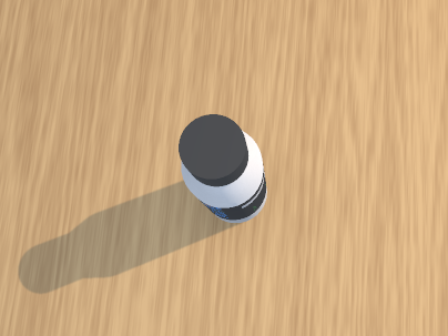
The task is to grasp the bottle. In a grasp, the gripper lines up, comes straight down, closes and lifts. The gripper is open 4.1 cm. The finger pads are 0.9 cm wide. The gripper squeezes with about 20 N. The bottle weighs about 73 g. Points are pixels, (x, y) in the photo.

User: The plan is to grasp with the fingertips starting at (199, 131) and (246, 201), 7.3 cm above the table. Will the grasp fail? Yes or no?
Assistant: No
